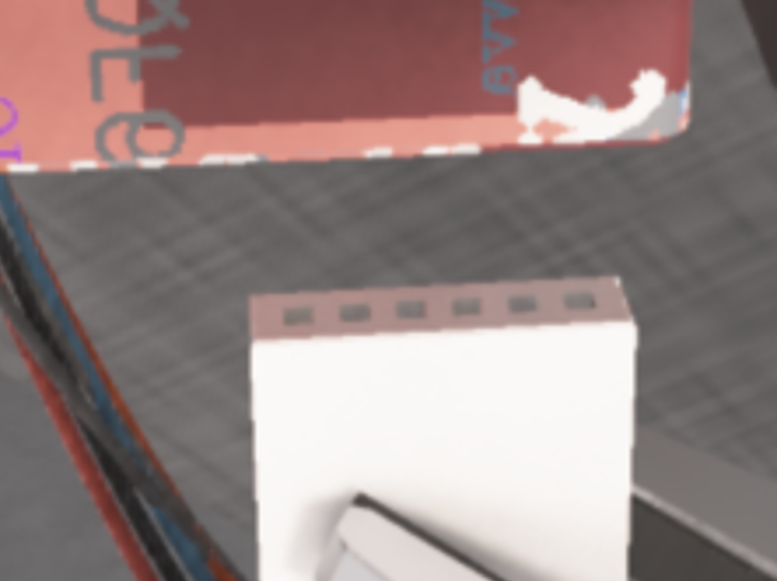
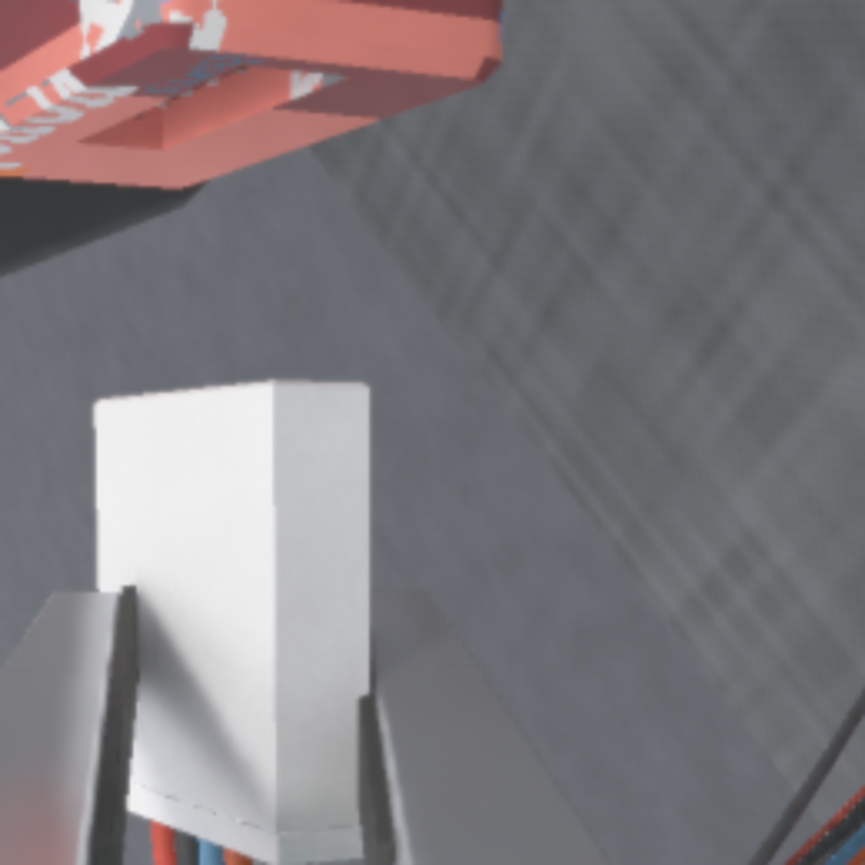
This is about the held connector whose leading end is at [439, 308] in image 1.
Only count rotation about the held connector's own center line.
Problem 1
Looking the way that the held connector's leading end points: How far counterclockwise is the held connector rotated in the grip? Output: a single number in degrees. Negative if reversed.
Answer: -26
